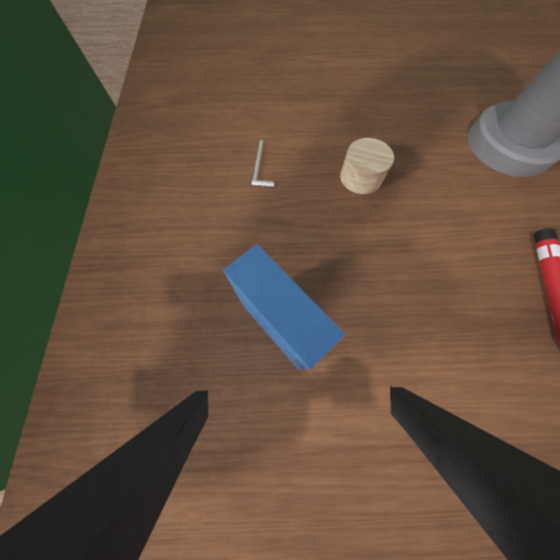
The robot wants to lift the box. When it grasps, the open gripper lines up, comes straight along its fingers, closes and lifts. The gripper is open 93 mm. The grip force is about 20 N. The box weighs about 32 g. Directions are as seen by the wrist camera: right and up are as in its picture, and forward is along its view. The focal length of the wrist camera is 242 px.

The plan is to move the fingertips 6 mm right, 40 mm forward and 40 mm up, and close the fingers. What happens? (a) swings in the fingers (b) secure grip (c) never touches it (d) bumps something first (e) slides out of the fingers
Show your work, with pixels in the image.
Open fingertips: (235, 313) and (371, 311)
Their height above the table: 39 mm
Way in: clear.
The fingers overlap it by 46 mm from their tips.
Width at the pads: 41 mm
Once gripped, the pads press on it head-on.
Weight: about 32 g
Center of mass: (280, 316)
The pads can hold that.
Answer: b
